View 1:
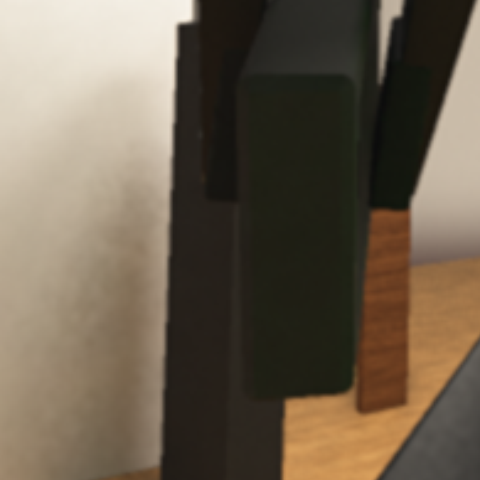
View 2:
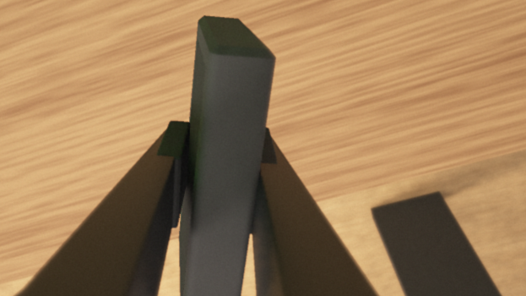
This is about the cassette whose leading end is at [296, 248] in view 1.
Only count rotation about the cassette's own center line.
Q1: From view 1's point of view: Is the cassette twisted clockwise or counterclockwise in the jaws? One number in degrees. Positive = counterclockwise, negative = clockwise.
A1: 8

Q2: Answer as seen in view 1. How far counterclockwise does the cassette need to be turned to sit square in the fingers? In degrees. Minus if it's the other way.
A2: -8

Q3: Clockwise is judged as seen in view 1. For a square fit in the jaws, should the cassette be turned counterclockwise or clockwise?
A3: clockwise
